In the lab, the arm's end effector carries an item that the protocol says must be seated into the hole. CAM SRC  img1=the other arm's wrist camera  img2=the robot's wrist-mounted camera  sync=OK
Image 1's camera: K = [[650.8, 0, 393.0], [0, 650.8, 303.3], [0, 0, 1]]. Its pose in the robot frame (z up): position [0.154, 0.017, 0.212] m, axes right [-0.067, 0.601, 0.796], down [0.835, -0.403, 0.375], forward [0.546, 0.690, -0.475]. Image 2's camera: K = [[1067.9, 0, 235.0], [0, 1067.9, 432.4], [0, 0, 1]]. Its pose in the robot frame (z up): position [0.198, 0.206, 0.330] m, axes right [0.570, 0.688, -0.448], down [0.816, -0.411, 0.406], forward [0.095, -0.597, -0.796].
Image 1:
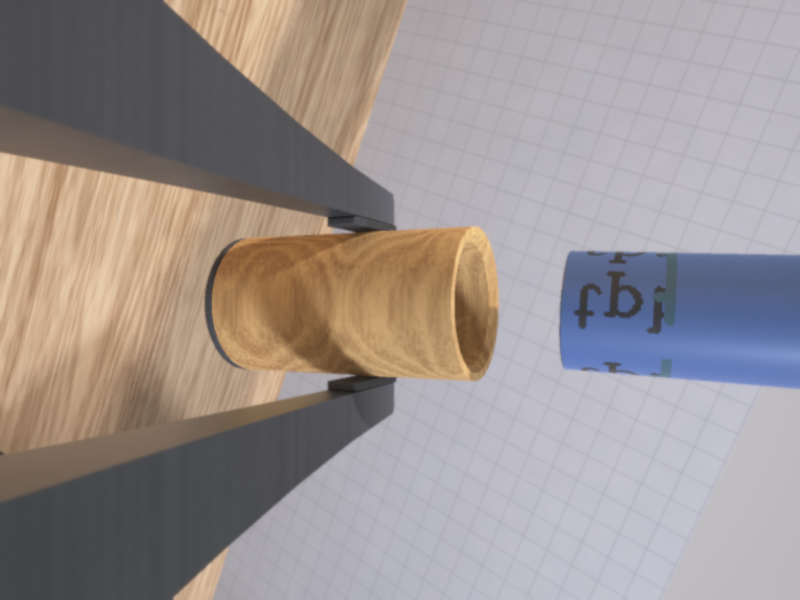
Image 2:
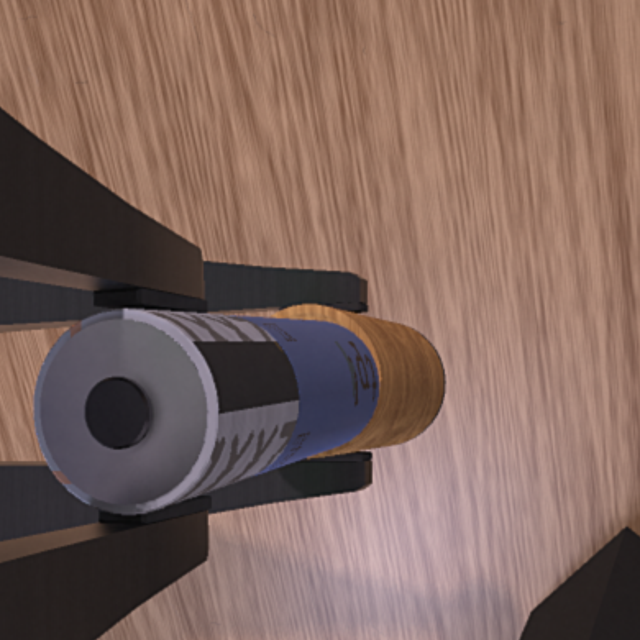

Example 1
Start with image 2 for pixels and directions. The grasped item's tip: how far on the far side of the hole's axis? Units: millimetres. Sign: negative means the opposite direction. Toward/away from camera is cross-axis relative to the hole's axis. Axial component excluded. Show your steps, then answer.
Image 2: tip at [316, 385], hole at [306, 381]
Image 1: tip at [566, 309], hole at [477, 303]
Let g be the gap along the axis, d the offset away from image 2's camera, and s the offset downward in image 2
s ≈ 0.6 mm
In image 2 it looks -1.7 mm out along the axis: 0.34 g + 0.94 d = -1.7
In image 1 it looks 15.7 mm out along the axis: 0.95 g - 0.3 d - 0.02 s = 15.7
Solving: g = 14.3 mm, d = -7.0 mm
Final answer: -7.0
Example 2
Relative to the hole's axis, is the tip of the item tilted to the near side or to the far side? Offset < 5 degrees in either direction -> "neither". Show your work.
If it were straight, the item would be seen about 20° from end-on
It's seen about 17° from end-on
Its back end leans 20 - 17 = 3° to the near side, so its tip points to the far side
Final answer: neither
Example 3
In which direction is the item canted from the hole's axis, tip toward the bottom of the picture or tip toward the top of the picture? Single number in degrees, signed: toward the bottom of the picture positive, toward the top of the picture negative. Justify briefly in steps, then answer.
Tip at [316, 385]
50 mm back along its center line: [197, 402]
If it were straight, that would be at [176, 382]
The difference has a component of 19.2 px toward the bottom of the picture
At about 8.4 px/mm, that's 19.2 / 8.4 = 2.3 mm
Its back end leans asin(2.3 / 50) = 3° that way, so its tip points toward the top of the picture
Final answer: -3
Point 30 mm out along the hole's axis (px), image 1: [660, 303]
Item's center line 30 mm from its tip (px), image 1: [759, 319]
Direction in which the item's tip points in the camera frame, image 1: [-0.93, -0.05, 0.37]
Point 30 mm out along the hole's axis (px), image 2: [238, 379]
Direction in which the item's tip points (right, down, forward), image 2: [0.35, -0.08, 0.93]
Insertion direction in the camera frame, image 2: [0.40, -0.03, 0.91]
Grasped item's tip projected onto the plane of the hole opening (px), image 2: [344, 386]
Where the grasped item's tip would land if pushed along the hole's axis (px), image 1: [488, 309]
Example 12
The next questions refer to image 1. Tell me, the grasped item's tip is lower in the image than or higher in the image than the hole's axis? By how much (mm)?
Lower, 1.1 mm
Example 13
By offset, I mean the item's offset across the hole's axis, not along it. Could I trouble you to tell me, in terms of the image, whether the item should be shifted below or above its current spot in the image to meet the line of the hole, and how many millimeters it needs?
Above, 1.1 mm
